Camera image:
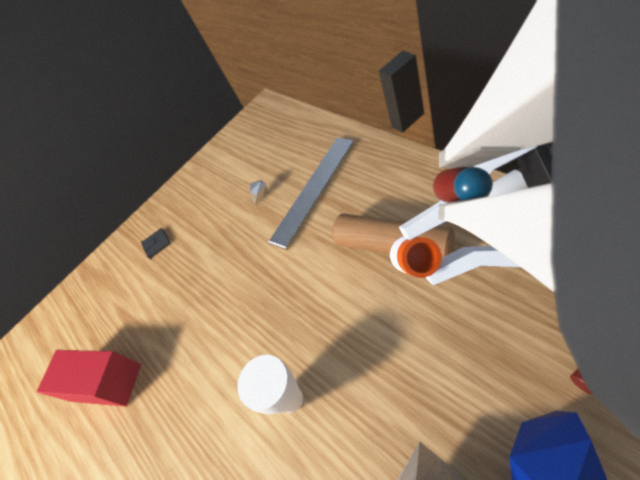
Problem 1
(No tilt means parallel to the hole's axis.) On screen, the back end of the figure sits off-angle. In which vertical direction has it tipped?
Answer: Down
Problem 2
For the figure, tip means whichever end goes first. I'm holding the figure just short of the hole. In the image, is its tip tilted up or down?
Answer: Up
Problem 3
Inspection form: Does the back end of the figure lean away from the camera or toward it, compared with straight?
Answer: The back end leans 6° toward the camera.
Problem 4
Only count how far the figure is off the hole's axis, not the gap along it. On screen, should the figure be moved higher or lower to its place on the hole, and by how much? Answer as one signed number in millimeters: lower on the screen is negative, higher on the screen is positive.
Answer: -34.6 mm
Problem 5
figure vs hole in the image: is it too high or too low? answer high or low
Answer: high
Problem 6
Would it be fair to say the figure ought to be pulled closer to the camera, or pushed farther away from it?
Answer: pulled
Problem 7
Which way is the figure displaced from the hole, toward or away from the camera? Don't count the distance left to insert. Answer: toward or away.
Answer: away
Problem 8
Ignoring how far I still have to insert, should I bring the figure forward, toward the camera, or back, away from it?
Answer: I should bring it forward.
